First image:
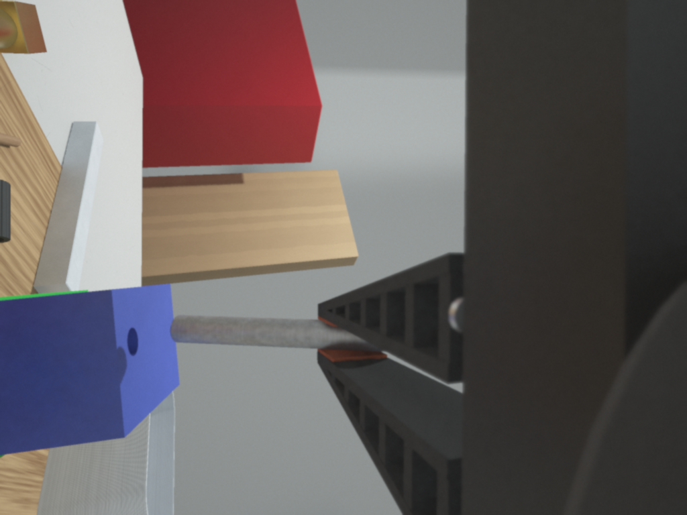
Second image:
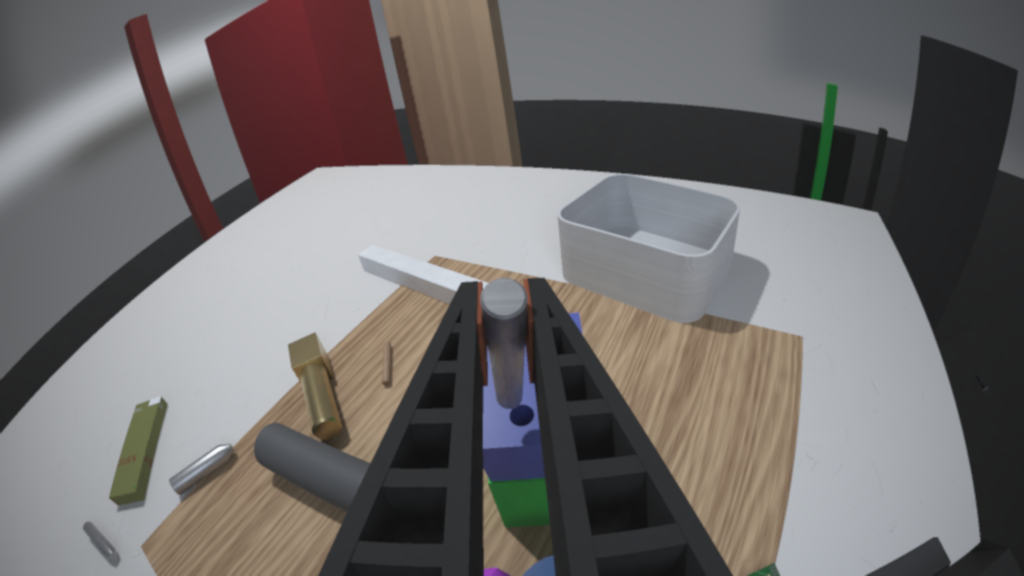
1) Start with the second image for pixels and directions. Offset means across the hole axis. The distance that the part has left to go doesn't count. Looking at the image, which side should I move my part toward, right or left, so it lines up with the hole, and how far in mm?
Right, 2.7 mm
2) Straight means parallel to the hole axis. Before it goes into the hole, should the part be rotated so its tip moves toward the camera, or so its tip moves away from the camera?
It should be rotated so its tip moves toward the camera.
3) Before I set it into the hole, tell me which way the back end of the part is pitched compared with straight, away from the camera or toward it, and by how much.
Toward the camera by 16.7°
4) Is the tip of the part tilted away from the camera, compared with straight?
Yes
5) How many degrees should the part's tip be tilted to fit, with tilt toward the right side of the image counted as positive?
3.3°
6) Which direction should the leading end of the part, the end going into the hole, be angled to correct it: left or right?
right
